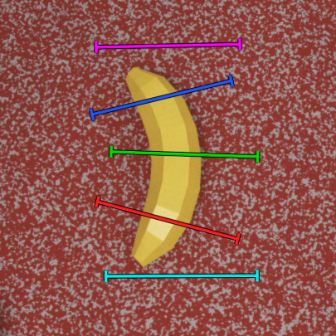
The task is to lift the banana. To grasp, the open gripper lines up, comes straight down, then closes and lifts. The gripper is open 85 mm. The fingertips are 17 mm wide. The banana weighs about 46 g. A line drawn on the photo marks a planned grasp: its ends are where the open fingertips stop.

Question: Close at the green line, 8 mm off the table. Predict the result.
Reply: It's held firmly, and lifts cleanly.
